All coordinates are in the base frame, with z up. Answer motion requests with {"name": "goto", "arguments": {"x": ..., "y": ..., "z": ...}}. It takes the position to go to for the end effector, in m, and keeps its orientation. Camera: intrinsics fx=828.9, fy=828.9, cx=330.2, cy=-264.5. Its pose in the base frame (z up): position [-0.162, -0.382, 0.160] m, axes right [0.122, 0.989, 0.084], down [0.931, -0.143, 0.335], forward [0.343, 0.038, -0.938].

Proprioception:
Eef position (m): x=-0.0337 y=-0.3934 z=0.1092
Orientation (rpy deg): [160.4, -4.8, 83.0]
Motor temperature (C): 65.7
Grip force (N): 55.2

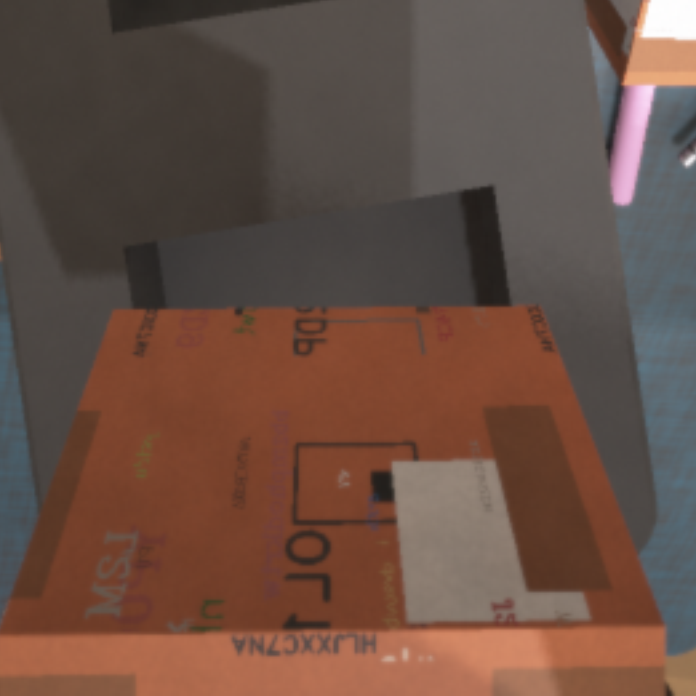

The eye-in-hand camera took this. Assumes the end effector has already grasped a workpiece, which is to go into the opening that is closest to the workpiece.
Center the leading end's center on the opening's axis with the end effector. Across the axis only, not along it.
{"name": "goto", "arguments": {"x": -0.0240, "y": -0.3921, "z": 0.1127}}
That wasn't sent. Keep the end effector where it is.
{"name": "goto", "arguments": {"x": -0.0337, "y": -0.3934, "z": 0.1092}}
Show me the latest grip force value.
55.2 N
